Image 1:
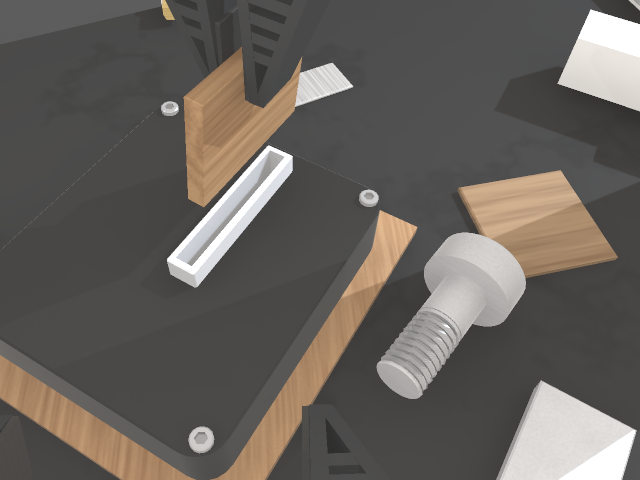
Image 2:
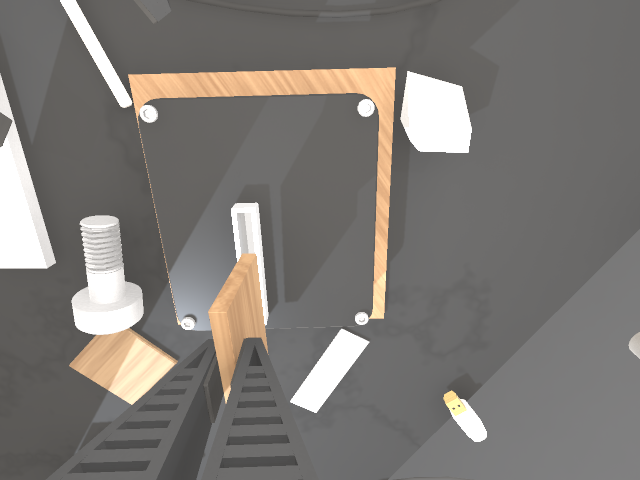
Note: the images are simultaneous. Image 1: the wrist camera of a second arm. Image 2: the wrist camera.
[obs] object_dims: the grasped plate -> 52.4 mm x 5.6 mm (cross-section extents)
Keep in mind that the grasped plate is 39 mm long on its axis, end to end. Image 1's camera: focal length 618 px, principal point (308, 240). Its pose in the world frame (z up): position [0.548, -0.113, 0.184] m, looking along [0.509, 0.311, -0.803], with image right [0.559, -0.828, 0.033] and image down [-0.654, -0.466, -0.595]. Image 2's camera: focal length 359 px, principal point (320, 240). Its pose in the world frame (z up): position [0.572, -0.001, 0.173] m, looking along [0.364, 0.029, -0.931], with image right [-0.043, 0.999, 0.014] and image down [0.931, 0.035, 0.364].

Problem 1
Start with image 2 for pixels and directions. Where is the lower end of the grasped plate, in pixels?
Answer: (256, 309)

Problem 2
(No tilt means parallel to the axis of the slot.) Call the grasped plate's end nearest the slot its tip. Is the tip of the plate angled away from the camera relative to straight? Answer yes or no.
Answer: no

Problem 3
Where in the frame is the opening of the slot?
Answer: (249, 271)

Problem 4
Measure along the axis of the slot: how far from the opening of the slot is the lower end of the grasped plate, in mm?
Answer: 10.7 mm

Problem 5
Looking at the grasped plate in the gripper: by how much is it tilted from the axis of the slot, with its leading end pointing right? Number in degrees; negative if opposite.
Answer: 3.2

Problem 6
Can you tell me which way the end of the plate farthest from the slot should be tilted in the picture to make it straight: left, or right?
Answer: Right

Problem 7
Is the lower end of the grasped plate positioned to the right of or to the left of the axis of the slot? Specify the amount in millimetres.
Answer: right, 7.7 mm

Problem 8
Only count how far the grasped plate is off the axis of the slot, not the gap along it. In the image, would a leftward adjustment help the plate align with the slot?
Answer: Yes

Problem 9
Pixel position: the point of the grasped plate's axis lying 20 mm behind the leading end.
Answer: (244, 340)

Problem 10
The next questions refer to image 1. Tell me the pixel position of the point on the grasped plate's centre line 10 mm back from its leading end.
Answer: (246, 128)

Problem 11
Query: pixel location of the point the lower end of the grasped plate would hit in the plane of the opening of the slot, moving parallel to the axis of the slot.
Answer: (246, 174)

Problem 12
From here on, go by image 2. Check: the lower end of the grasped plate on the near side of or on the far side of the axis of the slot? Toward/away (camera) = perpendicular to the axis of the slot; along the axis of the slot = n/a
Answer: far side

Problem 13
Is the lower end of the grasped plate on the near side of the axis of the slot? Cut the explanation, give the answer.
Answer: no

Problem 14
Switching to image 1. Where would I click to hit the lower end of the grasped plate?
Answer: (245, 152)

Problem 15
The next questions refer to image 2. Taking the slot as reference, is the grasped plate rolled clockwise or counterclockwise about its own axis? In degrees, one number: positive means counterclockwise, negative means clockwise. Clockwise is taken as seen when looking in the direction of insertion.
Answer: 0.4

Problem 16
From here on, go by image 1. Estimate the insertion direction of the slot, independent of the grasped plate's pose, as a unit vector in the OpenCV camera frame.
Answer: [-0.03, 0.60, 0.80]

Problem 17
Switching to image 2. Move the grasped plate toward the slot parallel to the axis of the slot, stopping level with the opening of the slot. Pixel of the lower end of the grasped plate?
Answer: (260, 296)

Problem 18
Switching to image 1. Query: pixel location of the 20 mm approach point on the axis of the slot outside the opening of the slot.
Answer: (229, 160)

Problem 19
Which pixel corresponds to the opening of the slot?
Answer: (233, 203)

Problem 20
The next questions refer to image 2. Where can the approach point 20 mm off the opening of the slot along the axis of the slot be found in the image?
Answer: (240, 294)

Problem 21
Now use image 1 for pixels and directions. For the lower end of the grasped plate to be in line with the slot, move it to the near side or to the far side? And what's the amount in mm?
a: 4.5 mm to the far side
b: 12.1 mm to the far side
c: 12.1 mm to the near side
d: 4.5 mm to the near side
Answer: c

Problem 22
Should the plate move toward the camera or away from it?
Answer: toward

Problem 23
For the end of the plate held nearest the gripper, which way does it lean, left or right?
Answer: right
